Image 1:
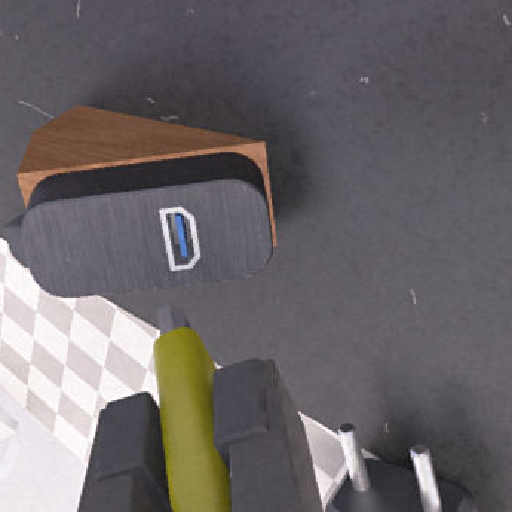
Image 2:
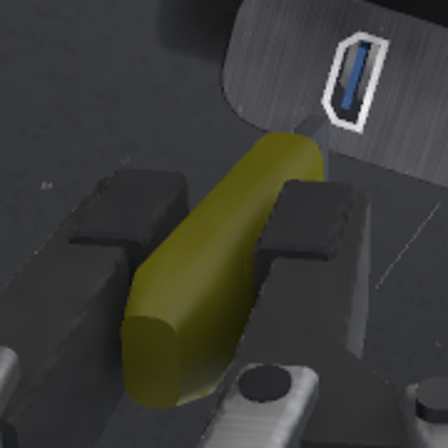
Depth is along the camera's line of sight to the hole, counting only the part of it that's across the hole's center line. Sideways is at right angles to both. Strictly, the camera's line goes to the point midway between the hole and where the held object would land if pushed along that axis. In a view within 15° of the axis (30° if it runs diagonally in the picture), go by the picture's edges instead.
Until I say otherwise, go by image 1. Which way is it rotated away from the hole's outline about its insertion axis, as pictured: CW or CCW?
CCW

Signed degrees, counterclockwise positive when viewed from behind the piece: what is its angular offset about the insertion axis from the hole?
+15

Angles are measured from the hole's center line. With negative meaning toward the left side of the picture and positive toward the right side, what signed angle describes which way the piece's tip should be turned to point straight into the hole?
+7°

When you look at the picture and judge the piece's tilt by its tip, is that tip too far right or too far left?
The tip is too far left.

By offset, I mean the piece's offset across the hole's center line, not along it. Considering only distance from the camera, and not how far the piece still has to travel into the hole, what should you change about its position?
Move it closer to the camera

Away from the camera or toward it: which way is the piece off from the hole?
away
